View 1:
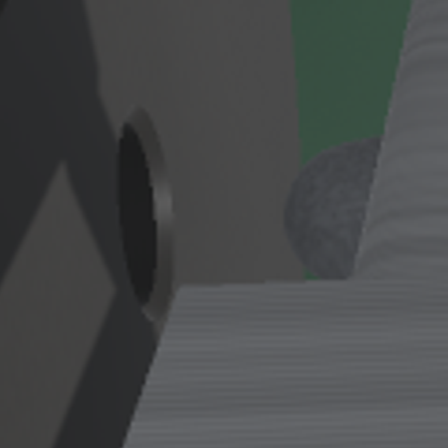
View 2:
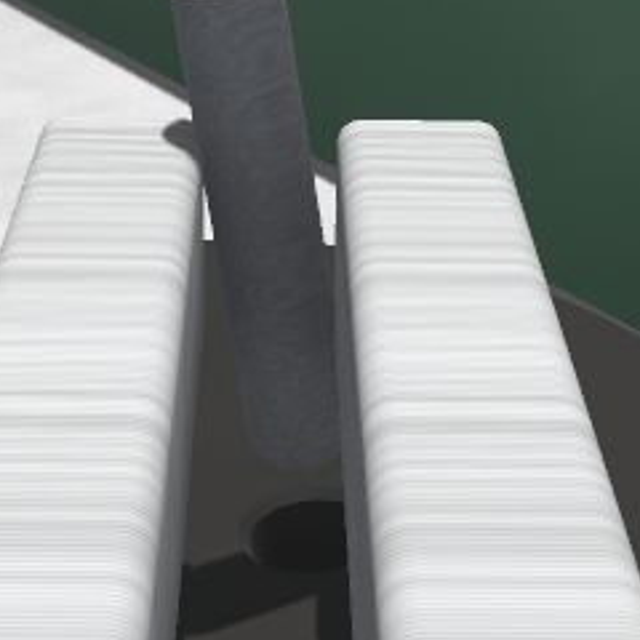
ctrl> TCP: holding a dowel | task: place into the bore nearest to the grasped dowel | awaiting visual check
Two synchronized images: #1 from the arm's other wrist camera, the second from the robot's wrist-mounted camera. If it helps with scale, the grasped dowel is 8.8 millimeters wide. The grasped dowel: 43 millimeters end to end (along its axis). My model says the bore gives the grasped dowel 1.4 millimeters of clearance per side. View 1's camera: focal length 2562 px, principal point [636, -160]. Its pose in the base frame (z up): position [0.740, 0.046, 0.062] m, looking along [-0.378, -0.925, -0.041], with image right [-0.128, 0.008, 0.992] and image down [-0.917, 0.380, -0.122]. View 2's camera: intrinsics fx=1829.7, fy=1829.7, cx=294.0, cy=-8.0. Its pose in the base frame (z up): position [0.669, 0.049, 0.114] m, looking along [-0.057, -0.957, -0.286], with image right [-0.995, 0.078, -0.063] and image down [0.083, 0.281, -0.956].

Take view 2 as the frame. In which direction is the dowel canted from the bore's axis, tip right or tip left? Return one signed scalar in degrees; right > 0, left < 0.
5.0
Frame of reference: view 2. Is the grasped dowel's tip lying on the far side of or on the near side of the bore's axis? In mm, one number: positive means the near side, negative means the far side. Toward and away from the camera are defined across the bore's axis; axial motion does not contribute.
4.8
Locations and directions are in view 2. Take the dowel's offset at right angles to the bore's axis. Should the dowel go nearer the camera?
No
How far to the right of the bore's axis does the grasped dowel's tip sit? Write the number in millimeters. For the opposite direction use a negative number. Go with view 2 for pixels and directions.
-0.2
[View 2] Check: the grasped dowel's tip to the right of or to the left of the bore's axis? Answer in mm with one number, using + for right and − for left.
-0.2
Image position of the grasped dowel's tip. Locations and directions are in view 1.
[288, 228]
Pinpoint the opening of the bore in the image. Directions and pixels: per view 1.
[146, 212]
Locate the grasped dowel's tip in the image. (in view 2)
[306, 460]
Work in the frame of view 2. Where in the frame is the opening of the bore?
[313, 527]
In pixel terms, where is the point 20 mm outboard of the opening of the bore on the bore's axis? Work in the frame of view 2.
[299, 323]
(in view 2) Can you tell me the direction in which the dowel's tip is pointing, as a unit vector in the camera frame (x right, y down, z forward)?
[0.15, 0.95, 0.29]
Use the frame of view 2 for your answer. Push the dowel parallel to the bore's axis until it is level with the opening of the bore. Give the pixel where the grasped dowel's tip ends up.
[313, 558]
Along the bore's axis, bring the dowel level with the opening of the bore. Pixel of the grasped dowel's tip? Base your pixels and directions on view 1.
[132, 247]
